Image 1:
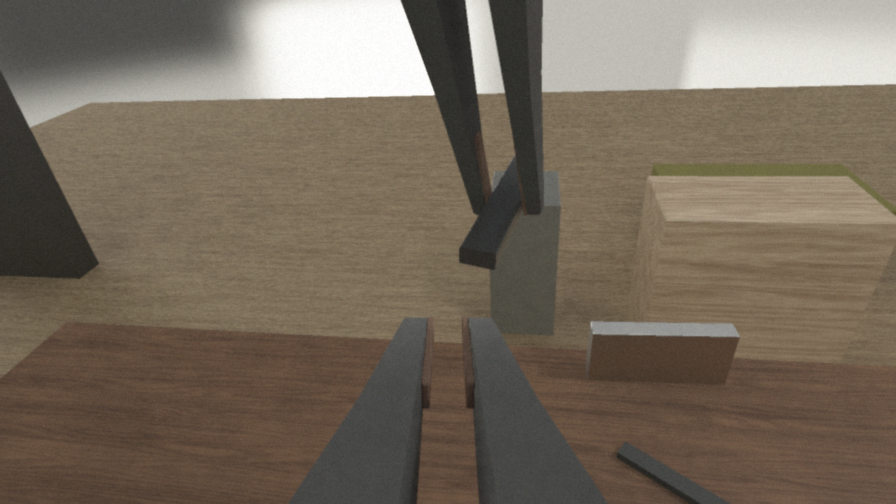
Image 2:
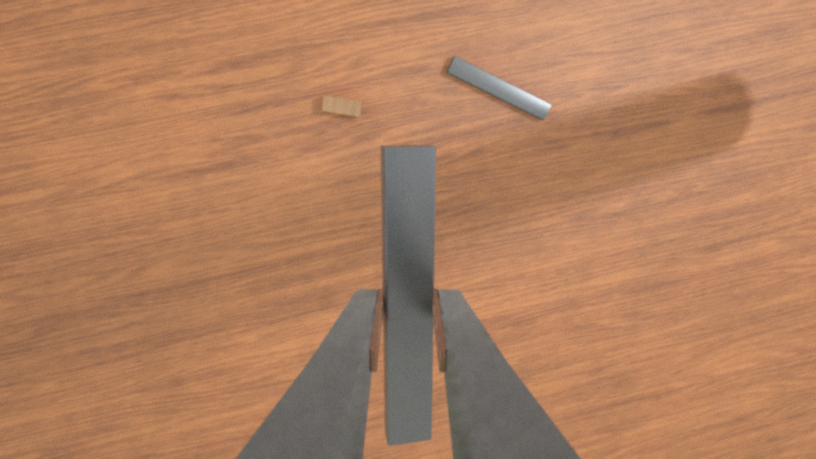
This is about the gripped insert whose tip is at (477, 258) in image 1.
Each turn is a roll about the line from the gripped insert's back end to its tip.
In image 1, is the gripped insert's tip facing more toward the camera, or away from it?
toward

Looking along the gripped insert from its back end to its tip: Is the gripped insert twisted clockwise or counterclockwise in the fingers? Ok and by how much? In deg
counterclockwise, 12°

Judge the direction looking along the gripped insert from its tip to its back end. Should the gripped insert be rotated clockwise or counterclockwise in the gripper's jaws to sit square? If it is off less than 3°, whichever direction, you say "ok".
counterclockwise
